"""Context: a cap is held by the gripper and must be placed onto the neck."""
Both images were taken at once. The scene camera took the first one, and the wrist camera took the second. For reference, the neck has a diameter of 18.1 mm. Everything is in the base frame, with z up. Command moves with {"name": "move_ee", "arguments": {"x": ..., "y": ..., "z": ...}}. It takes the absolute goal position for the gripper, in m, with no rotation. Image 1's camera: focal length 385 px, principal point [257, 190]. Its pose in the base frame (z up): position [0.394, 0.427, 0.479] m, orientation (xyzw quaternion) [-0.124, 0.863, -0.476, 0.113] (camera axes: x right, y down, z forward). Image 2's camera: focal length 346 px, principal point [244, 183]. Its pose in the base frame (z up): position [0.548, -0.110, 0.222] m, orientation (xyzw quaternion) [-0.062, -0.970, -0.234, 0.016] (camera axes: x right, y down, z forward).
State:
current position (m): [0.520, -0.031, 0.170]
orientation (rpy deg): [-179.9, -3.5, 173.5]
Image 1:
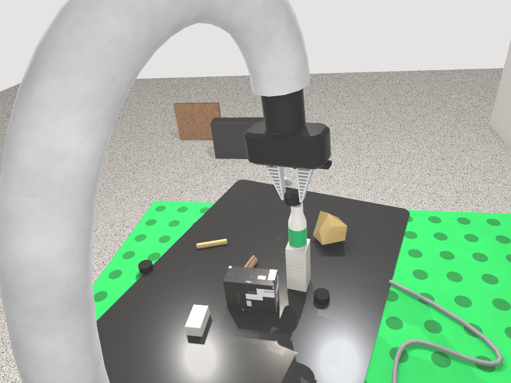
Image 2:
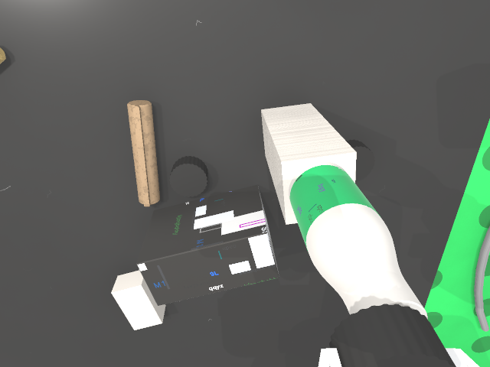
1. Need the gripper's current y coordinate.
-0.031 m

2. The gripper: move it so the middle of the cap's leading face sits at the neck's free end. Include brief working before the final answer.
Now at [0.520, -0.031, 0.170]
Move by [-0.005, 0.000, -0.004]
x: 0.520 - 0.005 = 0.515
y: -0.031 + 0.000 = -0.031
z: 0.170 - 0.004 = 0.166
Final answer: {"name": "move_ee", "arguments": {"x": 0.515, "y": -0.031, "z": 0.166}}

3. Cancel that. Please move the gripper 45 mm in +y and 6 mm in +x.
{"name": "move_ee", "arguments": {"x": 0.526, "y": 0.014, "z": 0.170}}
